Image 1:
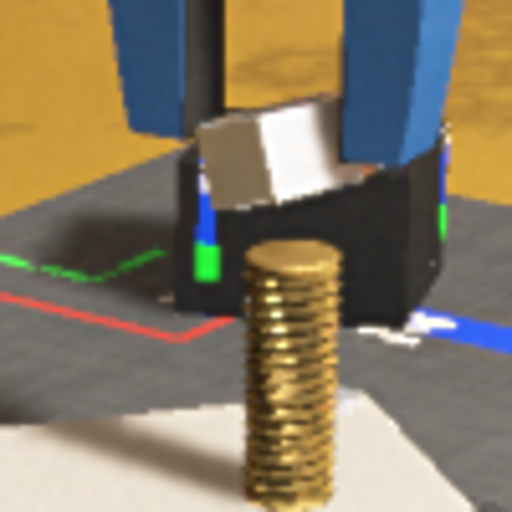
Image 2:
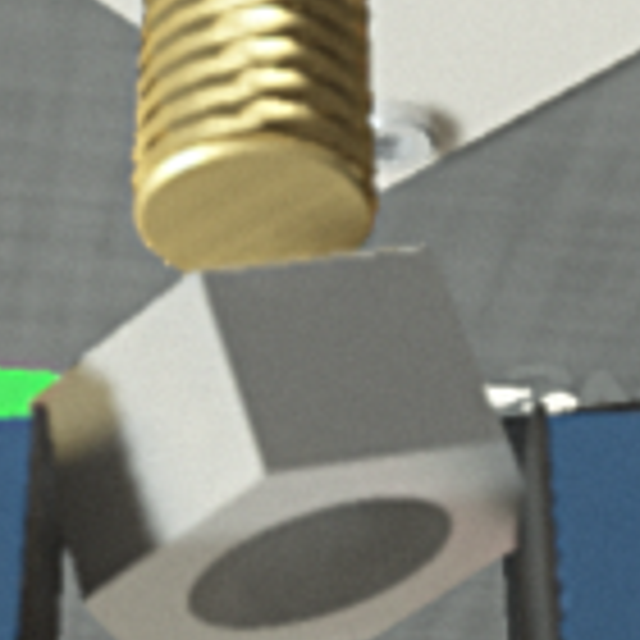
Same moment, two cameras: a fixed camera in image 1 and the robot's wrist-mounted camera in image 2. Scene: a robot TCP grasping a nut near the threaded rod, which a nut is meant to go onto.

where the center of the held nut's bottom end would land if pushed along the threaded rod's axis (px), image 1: (296, 250)
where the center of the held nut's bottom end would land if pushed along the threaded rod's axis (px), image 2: (255, 234)
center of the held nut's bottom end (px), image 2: (255, 369)

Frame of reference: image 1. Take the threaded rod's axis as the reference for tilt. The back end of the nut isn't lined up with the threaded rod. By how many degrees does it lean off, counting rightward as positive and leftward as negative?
-13°

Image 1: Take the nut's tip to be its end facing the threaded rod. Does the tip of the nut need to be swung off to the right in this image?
No.
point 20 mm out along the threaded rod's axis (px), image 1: (296, 92)
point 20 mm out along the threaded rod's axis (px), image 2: (252, 597)
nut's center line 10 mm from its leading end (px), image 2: (319, 561)
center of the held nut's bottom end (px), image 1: (297, 189)
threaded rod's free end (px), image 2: (255, 221)
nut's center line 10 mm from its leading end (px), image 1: (281, 108)
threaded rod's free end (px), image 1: (292, 253)
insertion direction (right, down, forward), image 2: [0.00, -0.82, 0.58]

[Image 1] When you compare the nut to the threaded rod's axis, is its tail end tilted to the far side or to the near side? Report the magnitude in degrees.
12 deg to the far side
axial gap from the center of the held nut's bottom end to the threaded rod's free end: 8 mm

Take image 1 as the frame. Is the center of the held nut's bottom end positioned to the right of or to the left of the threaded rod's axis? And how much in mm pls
0 mm

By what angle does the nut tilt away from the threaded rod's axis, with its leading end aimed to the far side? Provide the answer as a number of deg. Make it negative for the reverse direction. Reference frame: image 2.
-5

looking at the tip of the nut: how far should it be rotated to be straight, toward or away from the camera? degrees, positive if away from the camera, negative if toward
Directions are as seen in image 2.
+5°
